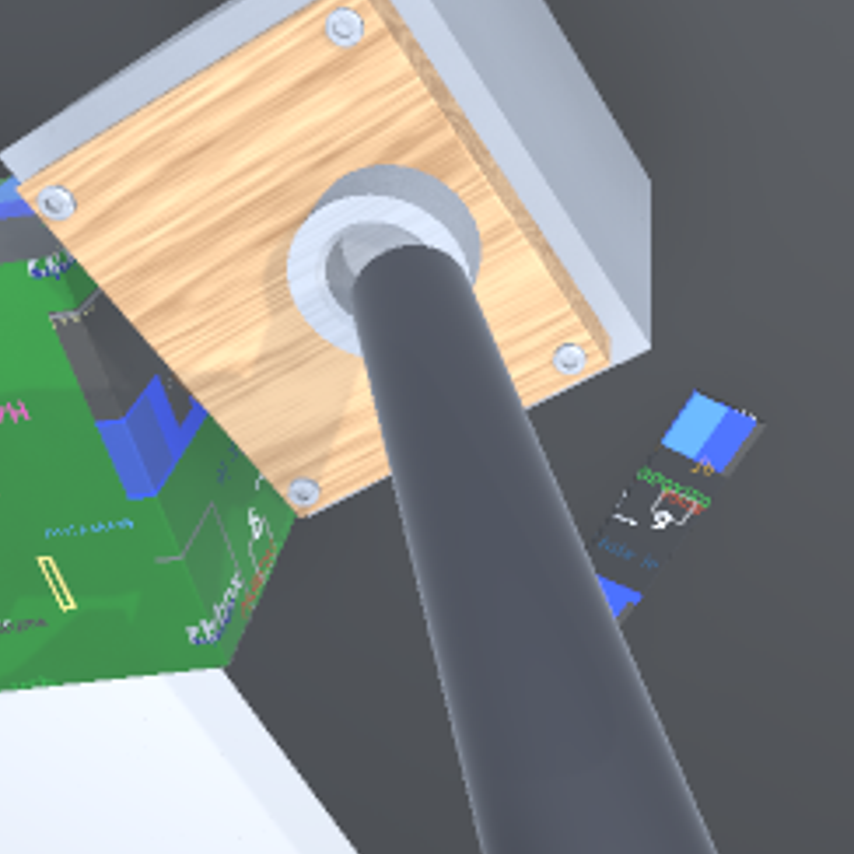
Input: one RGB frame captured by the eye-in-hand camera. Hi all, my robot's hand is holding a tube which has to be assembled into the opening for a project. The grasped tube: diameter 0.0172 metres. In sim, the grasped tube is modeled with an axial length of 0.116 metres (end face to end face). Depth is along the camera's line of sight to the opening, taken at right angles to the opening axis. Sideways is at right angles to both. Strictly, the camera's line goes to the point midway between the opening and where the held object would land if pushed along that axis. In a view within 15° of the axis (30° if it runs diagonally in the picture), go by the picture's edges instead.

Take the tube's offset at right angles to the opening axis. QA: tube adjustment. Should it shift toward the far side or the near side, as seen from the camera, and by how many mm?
Far side, 14 mm

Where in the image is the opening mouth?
(379, 280)

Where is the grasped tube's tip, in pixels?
(411, 298)

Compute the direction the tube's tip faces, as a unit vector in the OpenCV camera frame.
[-0.32, -0.50, 0.81]

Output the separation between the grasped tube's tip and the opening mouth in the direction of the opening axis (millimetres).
27 mm

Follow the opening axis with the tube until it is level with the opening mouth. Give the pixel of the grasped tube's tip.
(440, 226)
